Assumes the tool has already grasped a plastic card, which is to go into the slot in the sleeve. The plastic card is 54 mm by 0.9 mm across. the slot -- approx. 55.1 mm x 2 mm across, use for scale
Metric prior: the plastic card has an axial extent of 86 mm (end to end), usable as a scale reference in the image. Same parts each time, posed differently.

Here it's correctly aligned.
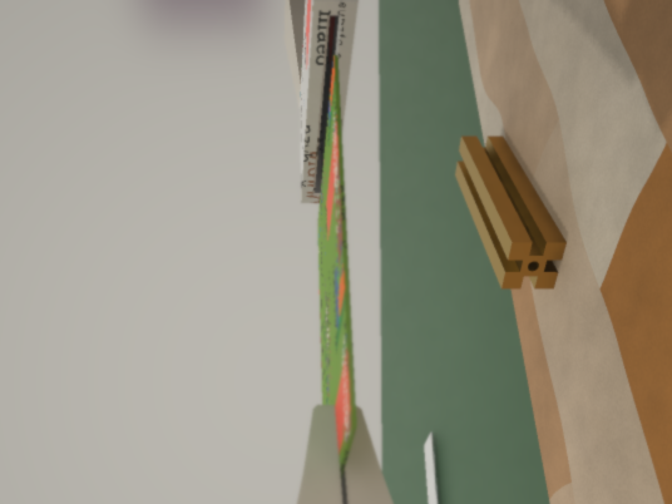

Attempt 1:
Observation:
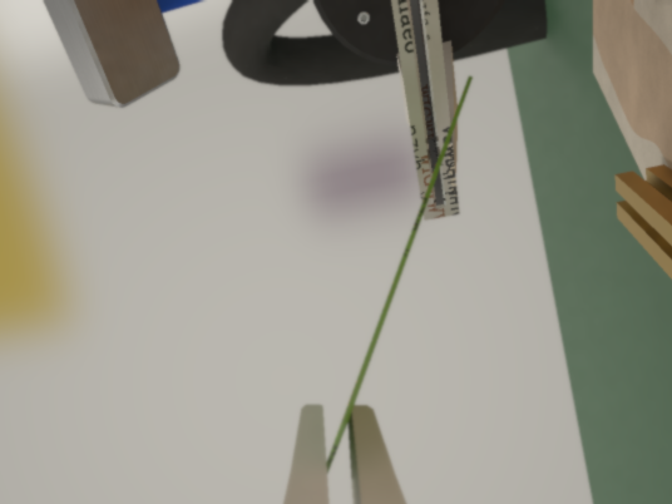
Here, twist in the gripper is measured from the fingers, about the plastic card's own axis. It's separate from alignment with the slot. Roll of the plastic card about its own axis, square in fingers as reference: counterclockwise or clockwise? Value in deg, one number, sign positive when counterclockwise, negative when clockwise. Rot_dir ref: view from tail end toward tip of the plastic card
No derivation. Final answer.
-3
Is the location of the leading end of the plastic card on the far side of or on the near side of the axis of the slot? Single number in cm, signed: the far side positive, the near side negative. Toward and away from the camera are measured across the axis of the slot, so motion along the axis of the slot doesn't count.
+1.02
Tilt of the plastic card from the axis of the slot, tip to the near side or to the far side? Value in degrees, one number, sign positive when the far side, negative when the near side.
-6
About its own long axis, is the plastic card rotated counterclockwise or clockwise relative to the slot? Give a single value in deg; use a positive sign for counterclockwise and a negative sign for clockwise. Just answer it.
-23
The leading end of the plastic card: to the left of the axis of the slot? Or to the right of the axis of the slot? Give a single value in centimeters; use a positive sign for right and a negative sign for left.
0.00
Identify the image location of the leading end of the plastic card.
[436, 168]
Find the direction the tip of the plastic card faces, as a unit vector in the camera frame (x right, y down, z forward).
[0.35, -0.82, 0.45]
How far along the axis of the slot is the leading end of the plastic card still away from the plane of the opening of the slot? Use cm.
0.86 cm

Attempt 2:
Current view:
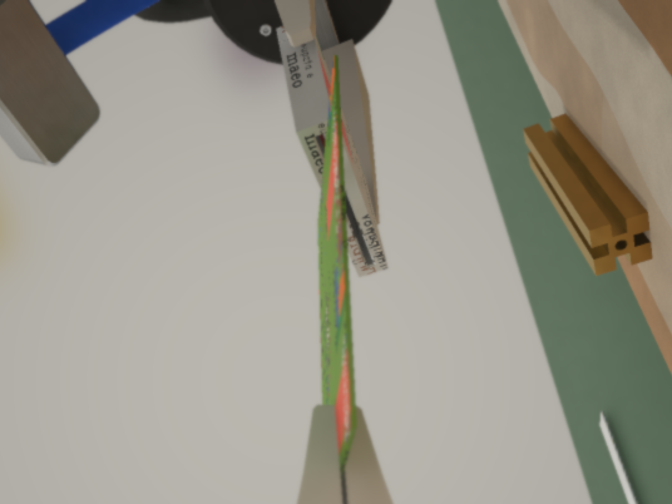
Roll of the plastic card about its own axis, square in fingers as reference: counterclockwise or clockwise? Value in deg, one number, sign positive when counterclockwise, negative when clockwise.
0
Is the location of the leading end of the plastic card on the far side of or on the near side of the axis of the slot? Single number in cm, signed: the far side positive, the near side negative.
-2.54
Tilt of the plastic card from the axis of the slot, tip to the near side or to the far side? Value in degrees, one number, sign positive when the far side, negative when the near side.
-1
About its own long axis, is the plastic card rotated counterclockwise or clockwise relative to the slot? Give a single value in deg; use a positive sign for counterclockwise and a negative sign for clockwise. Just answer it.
-21
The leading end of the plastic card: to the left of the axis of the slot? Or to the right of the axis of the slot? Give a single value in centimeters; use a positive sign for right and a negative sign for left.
-0.22
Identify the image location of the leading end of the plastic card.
[326, 150]
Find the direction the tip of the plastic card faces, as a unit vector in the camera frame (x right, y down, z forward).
[0.00, -0.89, 0.46]
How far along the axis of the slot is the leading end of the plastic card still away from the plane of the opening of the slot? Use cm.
0.32 cm

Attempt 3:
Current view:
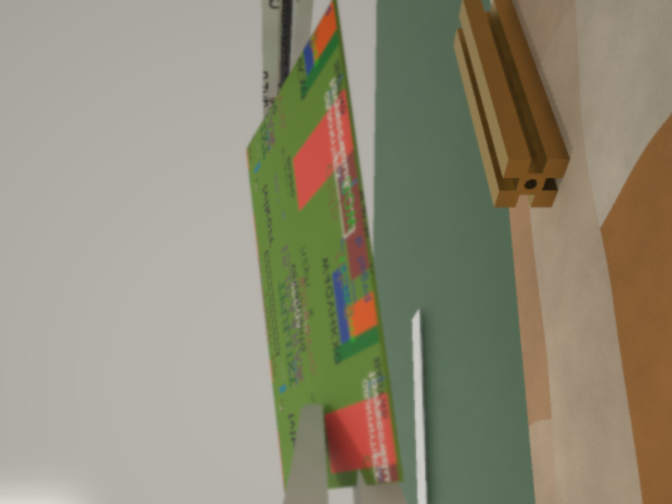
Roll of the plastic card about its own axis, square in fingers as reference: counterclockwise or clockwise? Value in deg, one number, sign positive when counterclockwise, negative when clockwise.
-19
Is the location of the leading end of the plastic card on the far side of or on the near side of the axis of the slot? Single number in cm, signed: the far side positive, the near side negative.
+0.40
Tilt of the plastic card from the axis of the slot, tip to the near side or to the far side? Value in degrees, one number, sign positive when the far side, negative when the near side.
-4
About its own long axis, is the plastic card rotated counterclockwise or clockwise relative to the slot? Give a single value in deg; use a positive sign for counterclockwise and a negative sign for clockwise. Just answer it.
-18
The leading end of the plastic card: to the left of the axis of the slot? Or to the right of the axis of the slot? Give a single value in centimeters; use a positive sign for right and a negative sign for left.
-0.04
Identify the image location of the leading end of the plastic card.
[283, 86]
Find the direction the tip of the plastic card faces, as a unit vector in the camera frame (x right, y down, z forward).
[-0.11, -0.98, 0.16]
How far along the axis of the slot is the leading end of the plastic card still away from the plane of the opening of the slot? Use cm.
0.24 cm
